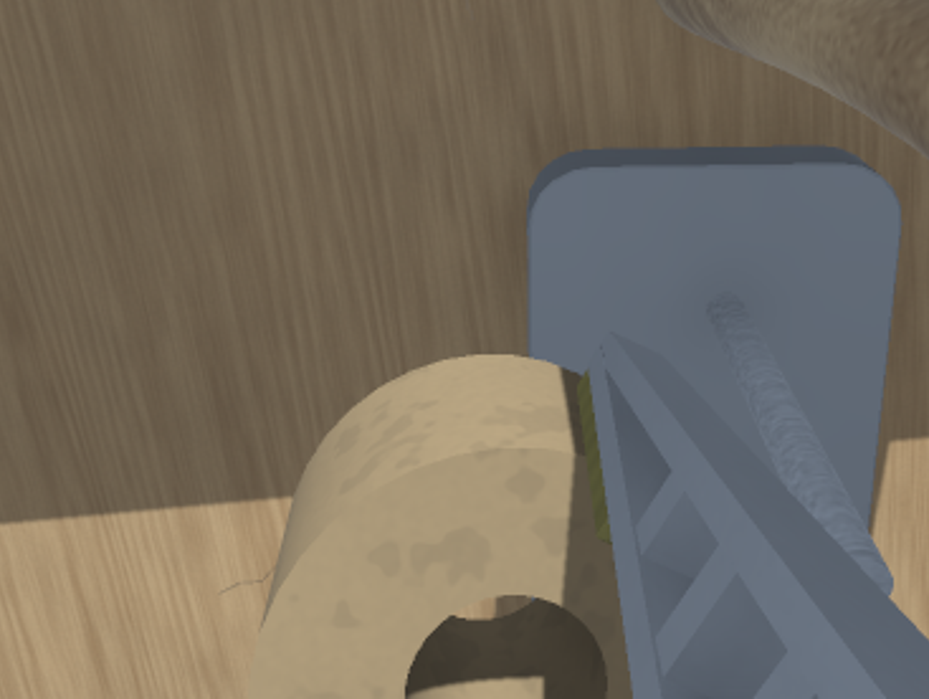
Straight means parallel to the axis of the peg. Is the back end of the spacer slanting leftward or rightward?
It slants rightward.
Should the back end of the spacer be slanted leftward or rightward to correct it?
It should be slanted leftward.
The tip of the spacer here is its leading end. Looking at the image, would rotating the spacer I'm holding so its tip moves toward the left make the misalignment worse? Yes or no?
Yes
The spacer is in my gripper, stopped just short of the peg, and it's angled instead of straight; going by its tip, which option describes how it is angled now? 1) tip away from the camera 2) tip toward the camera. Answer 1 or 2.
1
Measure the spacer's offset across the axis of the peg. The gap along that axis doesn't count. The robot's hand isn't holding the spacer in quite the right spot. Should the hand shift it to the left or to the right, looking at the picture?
It should shift it to the right.
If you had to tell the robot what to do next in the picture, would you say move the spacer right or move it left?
I'd say move it right.
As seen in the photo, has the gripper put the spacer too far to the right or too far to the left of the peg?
It has put it too far to the left.
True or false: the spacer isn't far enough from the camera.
True
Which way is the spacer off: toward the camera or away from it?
Toward the camera, 27 mm.
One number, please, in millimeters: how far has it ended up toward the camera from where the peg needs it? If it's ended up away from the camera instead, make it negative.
+27 mm
